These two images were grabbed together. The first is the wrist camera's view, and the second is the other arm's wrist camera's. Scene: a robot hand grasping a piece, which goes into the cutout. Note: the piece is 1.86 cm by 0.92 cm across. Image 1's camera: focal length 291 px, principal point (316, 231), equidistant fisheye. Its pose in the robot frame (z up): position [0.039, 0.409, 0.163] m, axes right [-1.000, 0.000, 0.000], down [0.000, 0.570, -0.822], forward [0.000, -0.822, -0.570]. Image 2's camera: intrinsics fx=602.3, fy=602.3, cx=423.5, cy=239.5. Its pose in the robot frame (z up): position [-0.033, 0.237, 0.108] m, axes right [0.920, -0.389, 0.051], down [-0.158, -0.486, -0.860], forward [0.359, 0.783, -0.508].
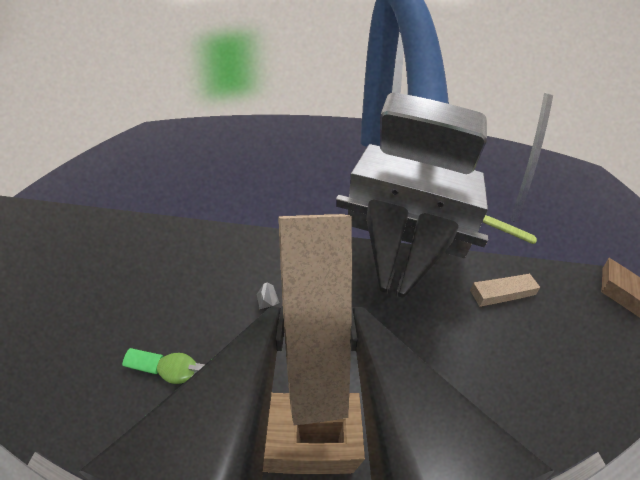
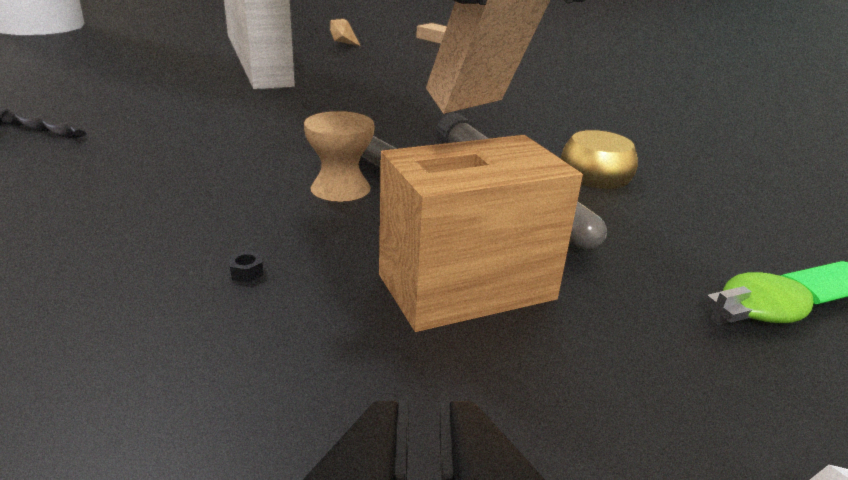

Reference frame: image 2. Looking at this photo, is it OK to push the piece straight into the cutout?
Not yet. Swing the piece's top 14° to the left and 25° further from the camera, pivoting on its bottom. Roll it 11° clockwise, as seen from its top. Move the piece 0.1 cm to the left and 0.1 cm further from the camera. Then push it straight in.
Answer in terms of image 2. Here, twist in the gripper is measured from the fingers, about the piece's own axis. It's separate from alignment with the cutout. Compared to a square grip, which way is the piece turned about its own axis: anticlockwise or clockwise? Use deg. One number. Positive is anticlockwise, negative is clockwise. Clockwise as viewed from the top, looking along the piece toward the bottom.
10
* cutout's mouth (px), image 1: (320, 432)
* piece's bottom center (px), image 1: (318, 413)
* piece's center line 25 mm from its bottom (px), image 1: (317, 354)
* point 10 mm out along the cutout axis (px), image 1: (320, 425)
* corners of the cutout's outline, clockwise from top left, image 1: (296, 421), (343, 421), (344, 442), (296, 442)
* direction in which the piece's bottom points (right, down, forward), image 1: [0.02, 0.99, 0.12]
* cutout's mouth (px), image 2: (453, 160)
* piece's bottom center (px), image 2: (464, 93)
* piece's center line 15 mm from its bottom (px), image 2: (483, 48)
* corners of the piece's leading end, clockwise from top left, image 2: (425, 88), (483, 75), (501, 99), (443, 113)
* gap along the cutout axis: 1.9 cm
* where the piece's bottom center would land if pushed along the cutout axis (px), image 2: (458, 162)
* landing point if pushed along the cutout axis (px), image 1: (318, 428)
